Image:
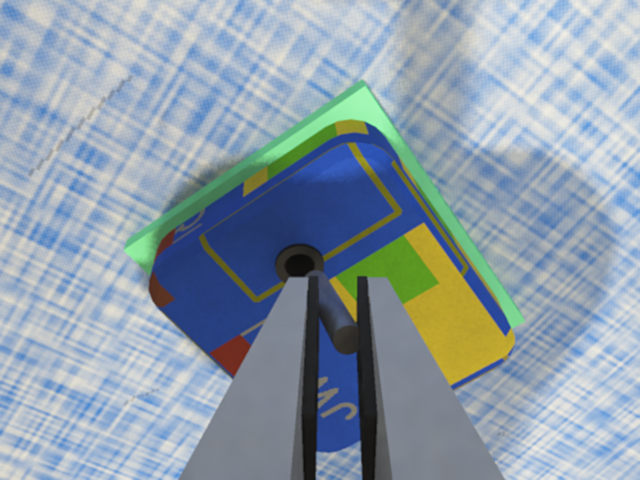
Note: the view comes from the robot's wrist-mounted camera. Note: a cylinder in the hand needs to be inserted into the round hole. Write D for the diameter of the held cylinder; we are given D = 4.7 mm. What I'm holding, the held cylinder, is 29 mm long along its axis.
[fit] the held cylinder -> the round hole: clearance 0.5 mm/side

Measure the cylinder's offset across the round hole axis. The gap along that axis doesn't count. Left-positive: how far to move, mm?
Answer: 2.7 mm
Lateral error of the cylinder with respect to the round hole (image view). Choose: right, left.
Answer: Right
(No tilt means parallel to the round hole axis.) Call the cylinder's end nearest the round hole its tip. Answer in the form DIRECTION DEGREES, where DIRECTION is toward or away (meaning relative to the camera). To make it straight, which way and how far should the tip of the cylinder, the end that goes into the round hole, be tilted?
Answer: toward 16
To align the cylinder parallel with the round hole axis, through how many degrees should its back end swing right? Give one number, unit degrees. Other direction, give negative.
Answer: -8
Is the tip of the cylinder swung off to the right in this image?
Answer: No.
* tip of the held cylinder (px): (315, 282)
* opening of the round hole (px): (299, 267)
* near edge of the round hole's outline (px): (298, 254)
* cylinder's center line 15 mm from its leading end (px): (330, 309)
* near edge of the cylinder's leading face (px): (313, 270)
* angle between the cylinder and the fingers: 21°
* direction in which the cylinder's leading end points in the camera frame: [-0.18, -0.24, 0.95]
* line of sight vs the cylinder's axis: 20°
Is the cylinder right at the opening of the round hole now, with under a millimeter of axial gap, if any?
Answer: no
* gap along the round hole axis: 0.54 cm
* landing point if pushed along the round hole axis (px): (313, 266)
